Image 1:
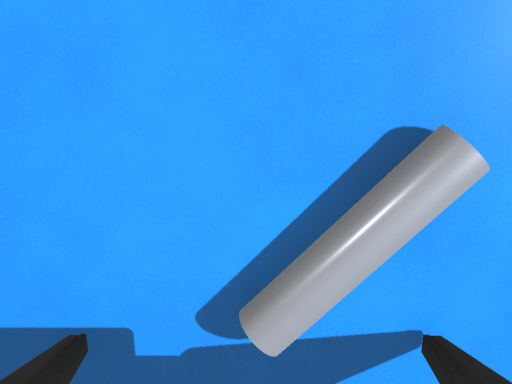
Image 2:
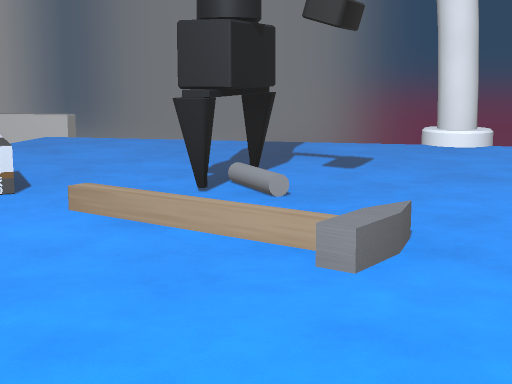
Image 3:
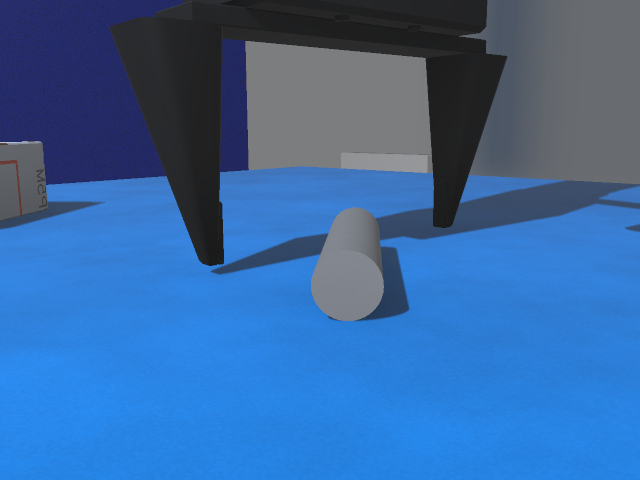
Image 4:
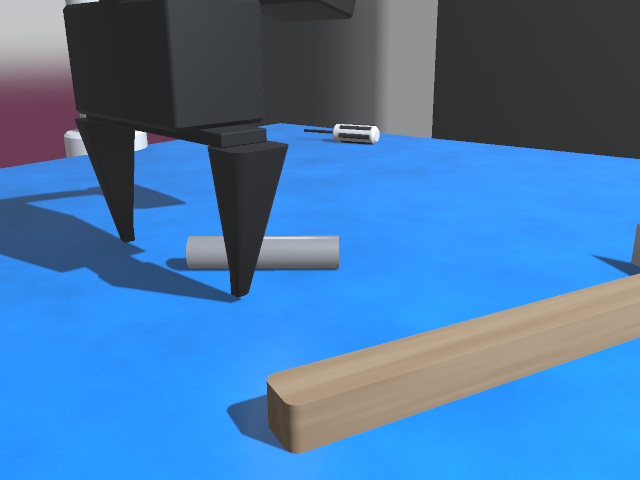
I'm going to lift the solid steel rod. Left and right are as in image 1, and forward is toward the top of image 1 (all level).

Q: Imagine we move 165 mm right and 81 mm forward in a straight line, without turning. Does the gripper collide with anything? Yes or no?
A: Yes
